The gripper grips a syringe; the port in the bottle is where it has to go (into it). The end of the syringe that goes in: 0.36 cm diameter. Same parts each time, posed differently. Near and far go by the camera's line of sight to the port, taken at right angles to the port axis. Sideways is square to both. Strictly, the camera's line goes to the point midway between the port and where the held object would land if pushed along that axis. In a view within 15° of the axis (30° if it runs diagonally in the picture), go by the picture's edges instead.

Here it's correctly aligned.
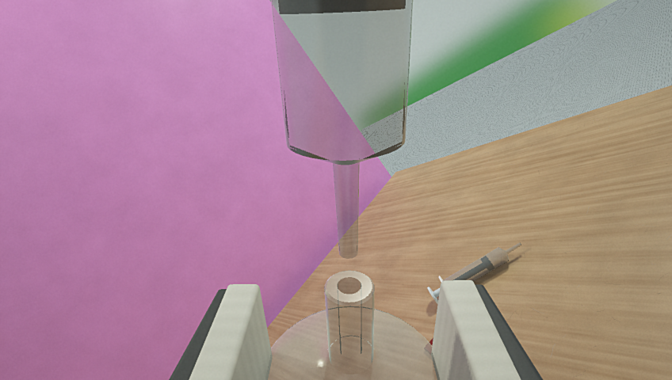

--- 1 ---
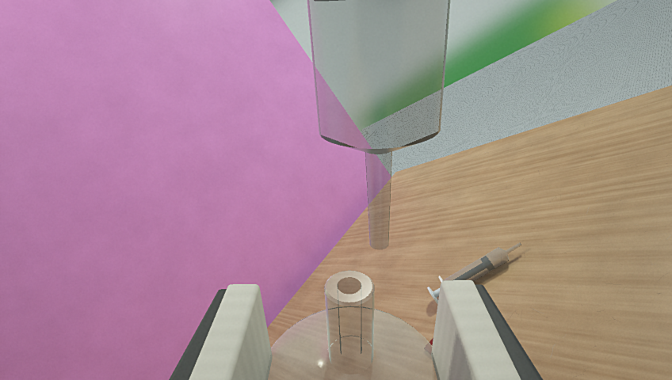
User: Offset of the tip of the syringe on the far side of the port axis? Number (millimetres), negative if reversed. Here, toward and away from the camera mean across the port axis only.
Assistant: +1

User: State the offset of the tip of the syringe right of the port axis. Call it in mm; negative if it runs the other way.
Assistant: +5

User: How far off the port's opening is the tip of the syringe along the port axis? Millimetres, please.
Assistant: 8 mm

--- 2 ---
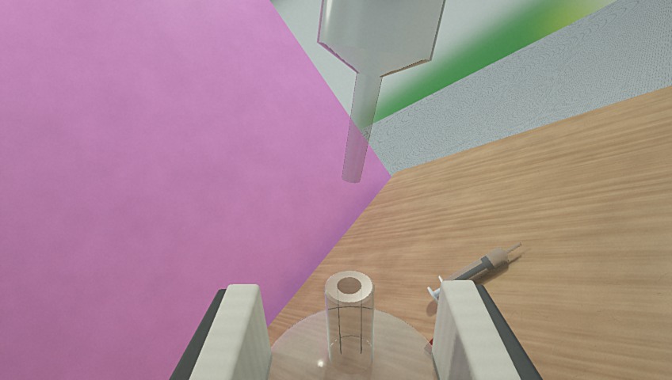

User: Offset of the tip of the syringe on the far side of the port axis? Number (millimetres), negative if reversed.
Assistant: +5

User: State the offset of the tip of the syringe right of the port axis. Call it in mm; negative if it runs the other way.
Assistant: +1

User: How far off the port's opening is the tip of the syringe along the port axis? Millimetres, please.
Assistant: 17 mm

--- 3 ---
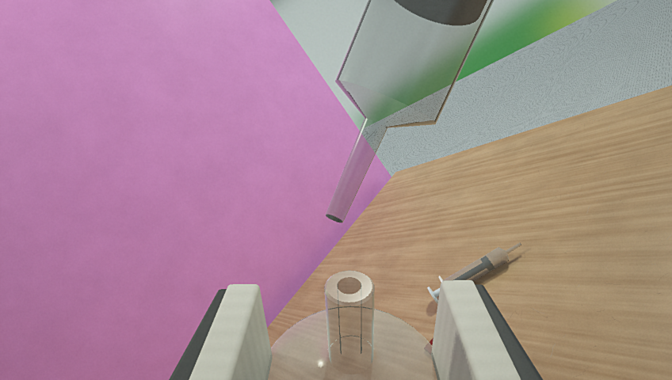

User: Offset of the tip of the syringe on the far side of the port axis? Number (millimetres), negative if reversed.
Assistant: +1

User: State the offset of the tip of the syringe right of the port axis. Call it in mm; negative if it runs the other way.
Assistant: -2

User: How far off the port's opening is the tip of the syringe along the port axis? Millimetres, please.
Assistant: 12 mm

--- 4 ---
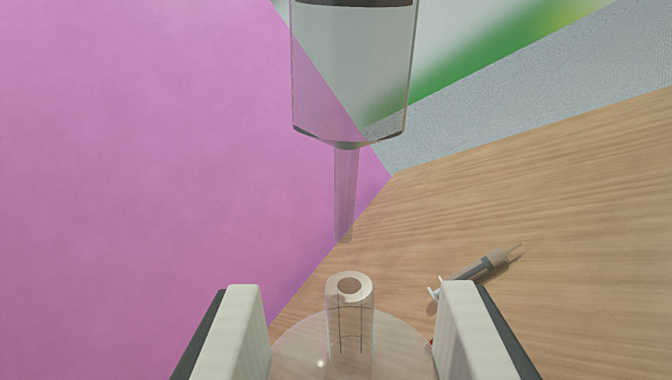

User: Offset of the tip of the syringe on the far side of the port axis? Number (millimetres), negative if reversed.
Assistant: +3

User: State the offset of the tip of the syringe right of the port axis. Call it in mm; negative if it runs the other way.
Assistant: -1

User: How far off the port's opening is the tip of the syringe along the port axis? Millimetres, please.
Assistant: 8 mm

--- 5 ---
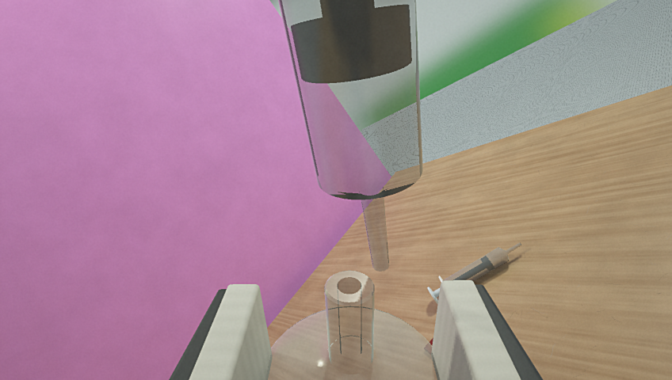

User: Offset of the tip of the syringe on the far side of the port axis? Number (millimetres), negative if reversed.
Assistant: +5

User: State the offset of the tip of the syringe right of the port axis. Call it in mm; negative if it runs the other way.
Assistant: +5

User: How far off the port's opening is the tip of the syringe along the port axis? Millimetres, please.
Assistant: 1 mm

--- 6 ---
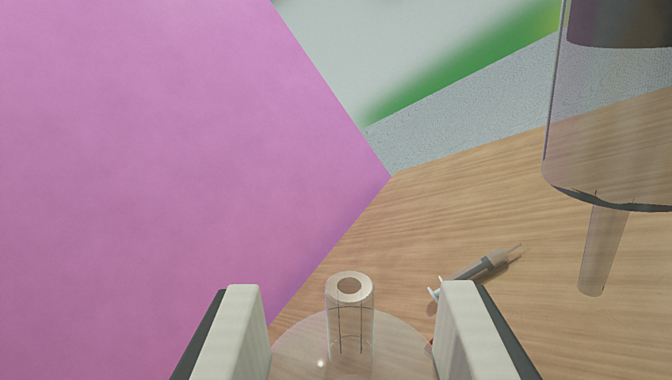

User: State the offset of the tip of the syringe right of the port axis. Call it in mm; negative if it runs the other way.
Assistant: +33

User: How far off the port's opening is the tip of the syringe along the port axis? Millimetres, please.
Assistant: 4 mm

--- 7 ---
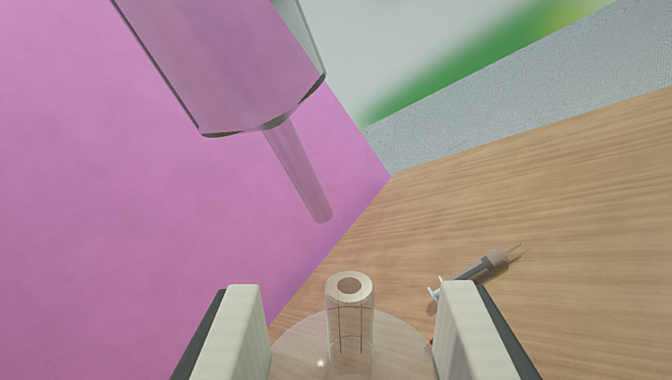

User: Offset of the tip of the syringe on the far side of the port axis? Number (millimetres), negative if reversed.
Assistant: -2

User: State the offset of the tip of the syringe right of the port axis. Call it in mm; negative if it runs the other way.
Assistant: -3

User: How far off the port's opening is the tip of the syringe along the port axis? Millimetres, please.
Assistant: 14 mm
